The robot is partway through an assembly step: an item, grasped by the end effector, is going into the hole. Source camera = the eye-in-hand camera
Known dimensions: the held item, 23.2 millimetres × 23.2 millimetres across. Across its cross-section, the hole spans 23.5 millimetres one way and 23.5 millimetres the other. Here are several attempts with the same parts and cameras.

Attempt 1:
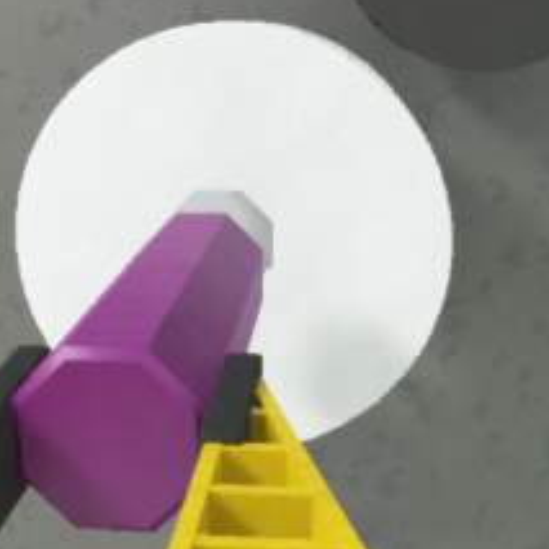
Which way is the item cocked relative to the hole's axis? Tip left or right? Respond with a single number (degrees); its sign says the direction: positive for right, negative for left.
0
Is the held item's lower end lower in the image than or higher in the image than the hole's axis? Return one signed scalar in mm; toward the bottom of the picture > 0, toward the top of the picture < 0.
0.0
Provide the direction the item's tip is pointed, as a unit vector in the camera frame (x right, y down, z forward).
[0.06, -0.24, 0.97]

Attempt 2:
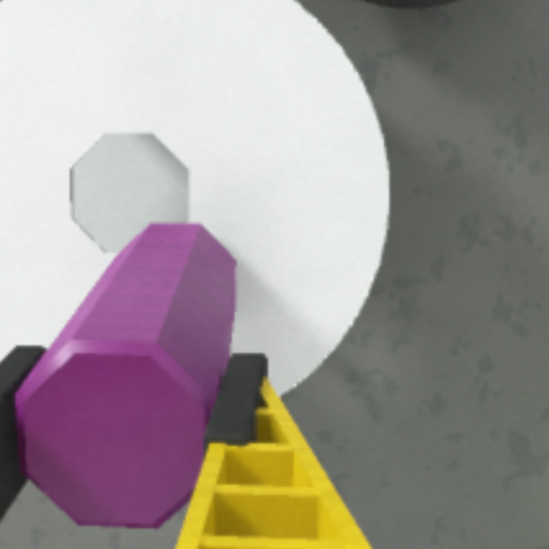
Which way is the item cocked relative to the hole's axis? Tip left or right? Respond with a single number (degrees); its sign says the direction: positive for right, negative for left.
-4
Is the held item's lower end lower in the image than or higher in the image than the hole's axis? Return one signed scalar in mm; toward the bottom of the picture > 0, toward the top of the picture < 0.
+16.7
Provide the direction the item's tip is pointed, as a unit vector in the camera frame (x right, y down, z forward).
[-0.02, -0.21, 0.98]

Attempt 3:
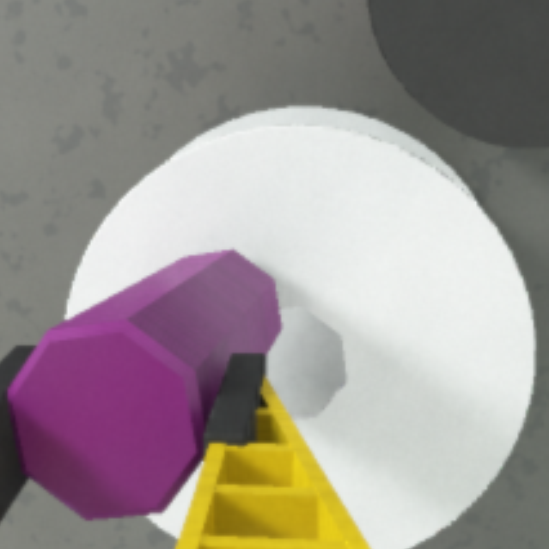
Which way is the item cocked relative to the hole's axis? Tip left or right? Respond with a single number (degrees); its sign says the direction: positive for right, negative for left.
+4
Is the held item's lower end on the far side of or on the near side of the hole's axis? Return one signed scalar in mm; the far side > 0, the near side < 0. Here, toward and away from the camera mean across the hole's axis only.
-8.3
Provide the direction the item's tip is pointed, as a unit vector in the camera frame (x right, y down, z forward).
[0.10, -0.12, 0.99]
